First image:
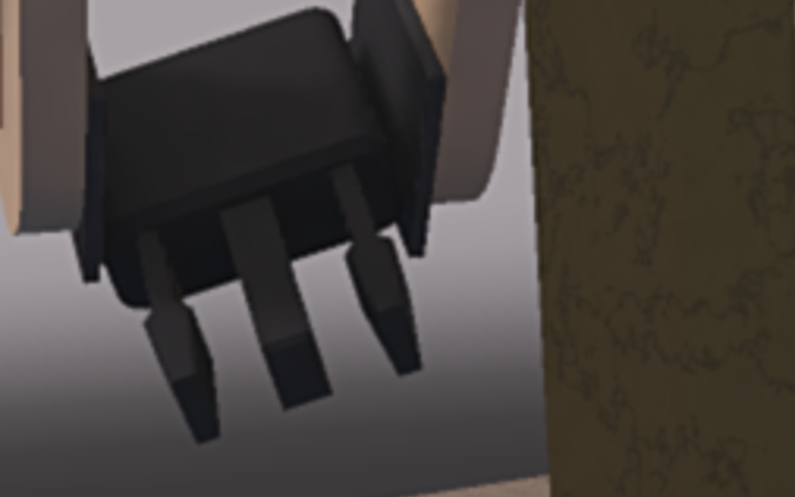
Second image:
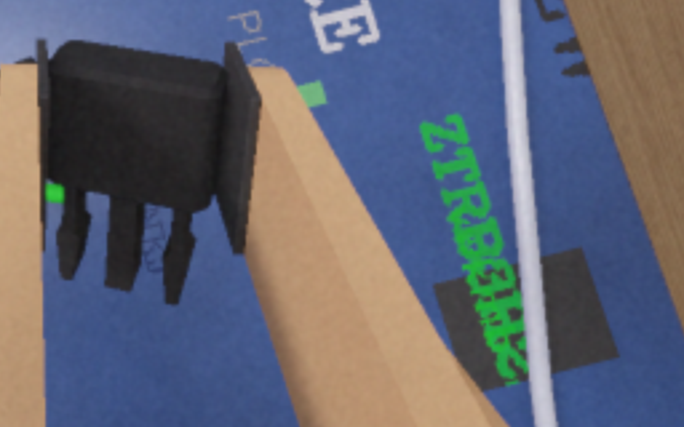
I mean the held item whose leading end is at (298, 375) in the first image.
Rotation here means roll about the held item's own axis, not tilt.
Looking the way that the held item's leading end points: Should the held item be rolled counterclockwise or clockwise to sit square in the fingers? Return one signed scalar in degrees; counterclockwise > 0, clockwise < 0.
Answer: +19
